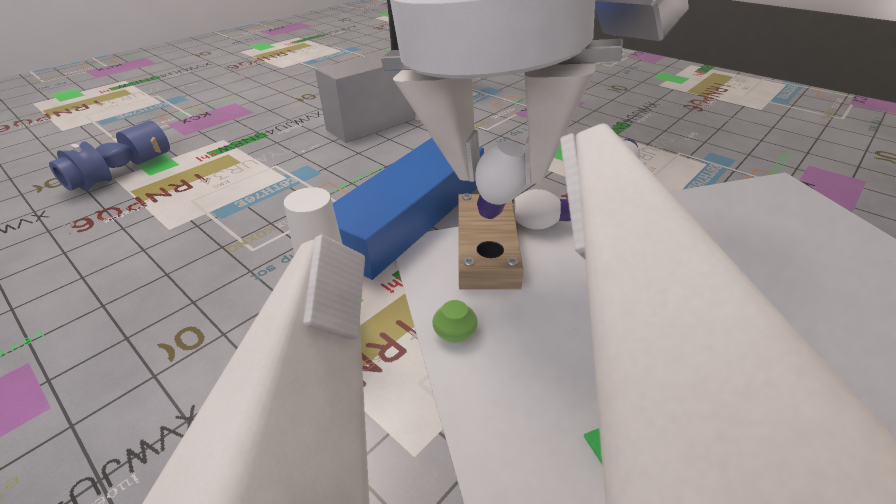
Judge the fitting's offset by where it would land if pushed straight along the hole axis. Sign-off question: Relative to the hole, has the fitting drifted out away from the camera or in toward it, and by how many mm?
In toward the camera, 3.8 mm

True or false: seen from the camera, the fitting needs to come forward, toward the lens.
False

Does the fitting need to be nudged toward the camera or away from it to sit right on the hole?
Away from it

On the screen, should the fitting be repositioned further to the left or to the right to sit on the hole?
It should be repositioned further to the right.

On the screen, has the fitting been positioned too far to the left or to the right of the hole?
It has been positioned too far to the left.

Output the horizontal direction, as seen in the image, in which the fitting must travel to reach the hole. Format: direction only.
right

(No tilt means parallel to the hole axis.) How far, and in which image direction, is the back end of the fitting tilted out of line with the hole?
13.9° to the right

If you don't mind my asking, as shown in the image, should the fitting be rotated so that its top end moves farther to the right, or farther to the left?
Its top end should move 13.9° farther to the left.

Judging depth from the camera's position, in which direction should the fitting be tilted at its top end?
Away from the camera's position
